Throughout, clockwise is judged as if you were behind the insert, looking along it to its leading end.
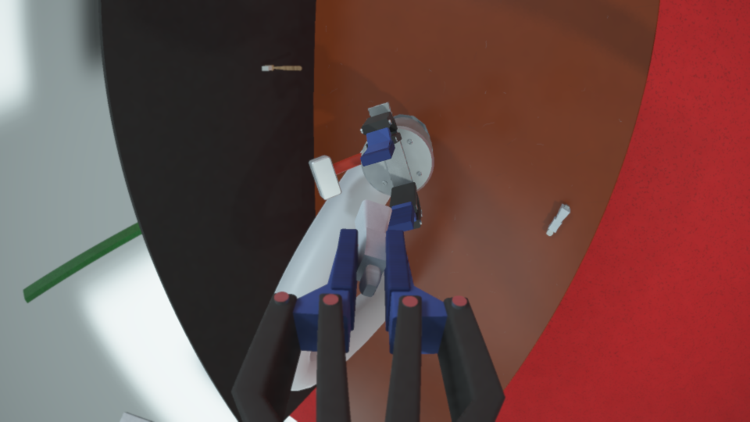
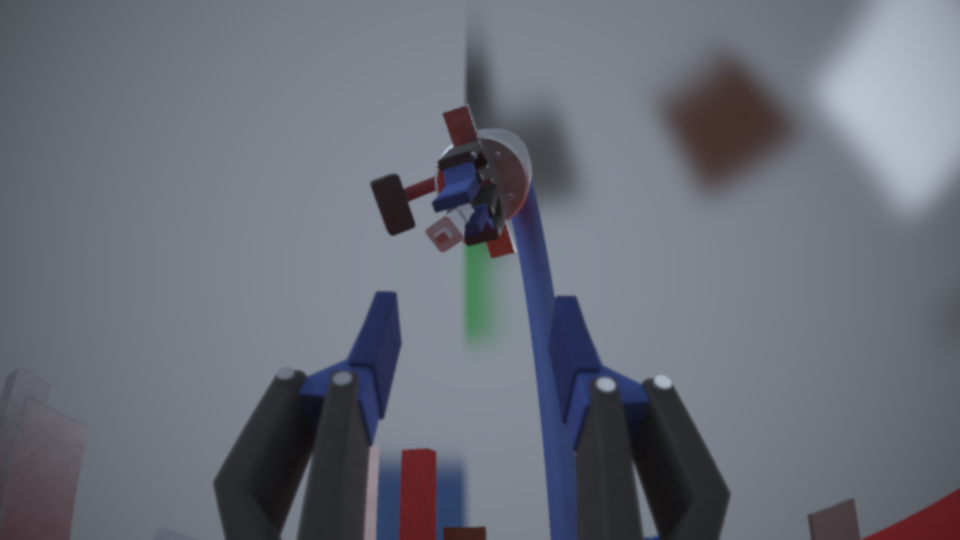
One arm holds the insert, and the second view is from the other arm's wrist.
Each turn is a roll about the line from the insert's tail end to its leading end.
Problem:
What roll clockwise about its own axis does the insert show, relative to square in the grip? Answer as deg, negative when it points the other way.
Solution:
19

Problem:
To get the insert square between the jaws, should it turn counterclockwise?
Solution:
Yes
